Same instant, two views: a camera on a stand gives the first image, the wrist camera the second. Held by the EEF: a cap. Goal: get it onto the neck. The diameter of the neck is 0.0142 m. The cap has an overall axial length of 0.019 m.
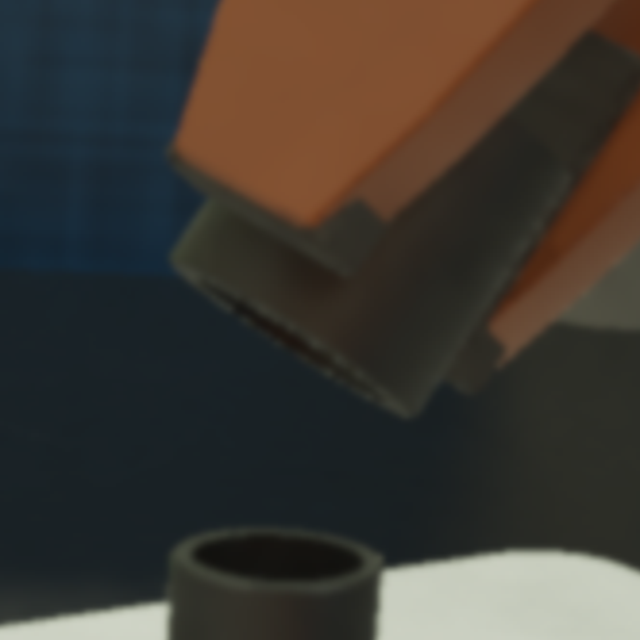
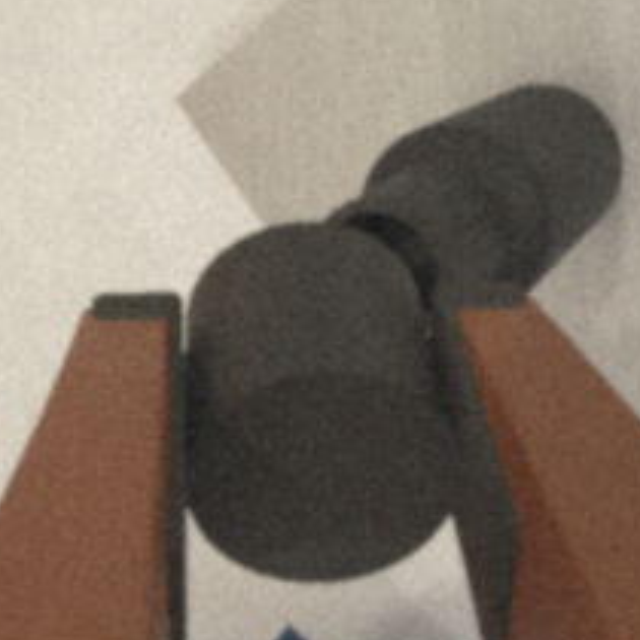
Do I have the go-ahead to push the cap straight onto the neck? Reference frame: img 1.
No. Swing the cap's tail end 29 degrees left and 17 degrees toward the camera, pivoting on its leading end. Move the cap 1.0 mm away from the camera. Then slide it straight on.

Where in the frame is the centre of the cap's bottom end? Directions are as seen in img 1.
x=290, y=340

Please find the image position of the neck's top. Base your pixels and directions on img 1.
x=278, y=557

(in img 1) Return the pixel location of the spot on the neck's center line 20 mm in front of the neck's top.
x=298, y=264

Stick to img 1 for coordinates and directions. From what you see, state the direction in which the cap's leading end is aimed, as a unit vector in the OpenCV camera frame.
[-0.53, 0.83, -0.18]

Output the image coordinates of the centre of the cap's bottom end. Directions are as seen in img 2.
x=302, y=318

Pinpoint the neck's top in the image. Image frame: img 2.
x=376, y=274

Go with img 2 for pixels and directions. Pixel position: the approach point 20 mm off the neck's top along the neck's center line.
x=289, y=333

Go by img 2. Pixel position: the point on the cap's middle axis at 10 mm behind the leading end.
x=312, y=398

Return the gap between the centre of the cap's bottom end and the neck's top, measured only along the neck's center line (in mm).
15.1

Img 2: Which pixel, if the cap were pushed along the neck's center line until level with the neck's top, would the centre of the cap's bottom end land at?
x=366, y=275

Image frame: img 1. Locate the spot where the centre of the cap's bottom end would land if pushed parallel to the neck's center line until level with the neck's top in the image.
x=275, y=561
